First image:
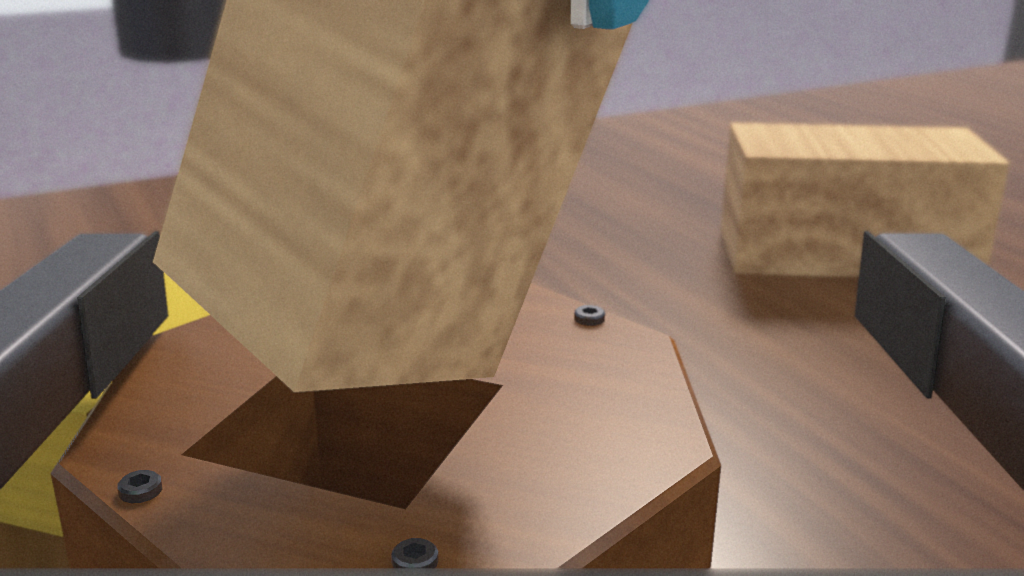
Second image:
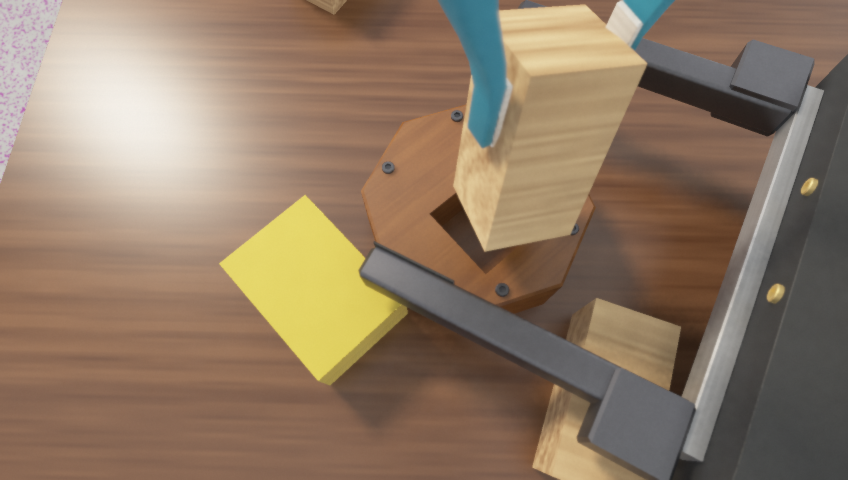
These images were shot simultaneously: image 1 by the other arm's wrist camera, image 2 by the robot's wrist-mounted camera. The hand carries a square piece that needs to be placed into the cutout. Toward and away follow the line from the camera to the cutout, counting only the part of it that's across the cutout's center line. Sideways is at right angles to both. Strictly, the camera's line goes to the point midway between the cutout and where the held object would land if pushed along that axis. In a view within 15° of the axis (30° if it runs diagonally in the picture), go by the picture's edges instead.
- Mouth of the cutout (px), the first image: [351, 417]
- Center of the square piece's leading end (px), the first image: [326, 320]
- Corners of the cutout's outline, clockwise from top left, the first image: [180, 455], [310, 347], [503, 385], [405, 509]
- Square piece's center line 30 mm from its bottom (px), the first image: [415, 58]
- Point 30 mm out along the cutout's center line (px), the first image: [336, 180]
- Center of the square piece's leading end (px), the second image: [509, 209]
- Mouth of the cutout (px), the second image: [487, 217]
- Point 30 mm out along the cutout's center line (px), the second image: [500, 178]
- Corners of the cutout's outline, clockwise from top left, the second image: [429, 213], [489, 165], [546, 222], [485, 274]
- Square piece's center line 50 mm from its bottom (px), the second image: [553, 60]
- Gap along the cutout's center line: 16 mm
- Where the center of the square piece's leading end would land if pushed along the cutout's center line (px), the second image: [502, 228]
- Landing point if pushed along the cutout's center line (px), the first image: [335, 444]
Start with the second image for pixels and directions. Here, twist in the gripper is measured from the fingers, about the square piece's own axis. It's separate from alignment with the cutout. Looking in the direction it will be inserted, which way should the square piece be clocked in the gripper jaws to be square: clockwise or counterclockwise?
Counterclockwise
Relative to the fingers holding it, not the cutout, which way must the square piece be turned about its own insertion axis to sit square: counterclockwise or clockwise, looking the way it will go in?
Counterclockwise
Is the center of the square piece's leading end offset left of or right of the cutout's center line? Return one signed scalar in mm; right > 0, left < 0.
6
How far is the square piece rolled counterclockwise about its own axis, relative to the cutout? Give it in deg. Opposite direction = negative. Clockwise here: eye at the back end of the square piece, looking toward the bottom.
-25
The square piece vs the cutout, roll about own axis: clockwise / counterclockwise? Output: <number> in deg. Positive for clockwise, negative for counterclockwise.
25
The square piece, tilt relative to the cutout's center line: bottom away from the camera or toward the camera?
Toward
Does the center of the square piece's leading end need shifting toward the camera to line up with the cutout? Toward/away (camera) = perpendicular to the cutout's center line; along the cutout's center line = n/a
No
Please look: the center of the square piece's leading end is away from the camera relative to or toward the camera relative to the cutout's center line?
Toward
